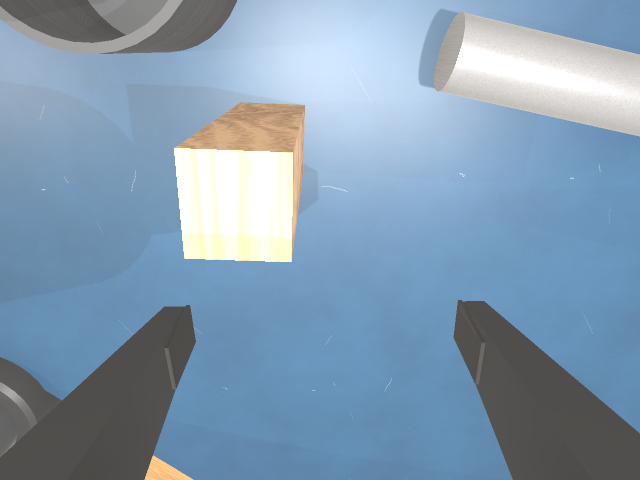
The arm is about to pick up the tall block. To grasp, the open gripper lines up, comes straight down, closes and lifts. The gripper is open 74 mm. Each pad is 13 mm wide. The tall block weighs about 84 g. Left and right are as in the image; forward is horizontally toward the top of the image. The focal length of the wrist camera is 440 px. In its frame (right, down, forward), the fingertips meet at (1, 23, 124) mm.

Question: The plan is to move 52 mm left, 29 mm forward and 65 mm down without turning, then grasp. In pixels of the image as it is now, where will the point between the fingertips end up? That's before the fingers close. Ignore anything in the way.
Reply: (190, 164)

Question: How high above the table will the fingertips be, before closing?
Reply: 73 mm

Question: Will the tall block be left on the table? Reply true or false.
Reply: true

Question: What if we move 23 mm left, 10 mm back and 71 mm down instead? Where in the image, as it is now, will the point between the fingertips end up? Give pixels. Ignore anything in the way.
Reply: (269, 248)

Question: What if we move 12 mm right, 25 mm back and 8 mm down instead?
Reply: (361, 374)
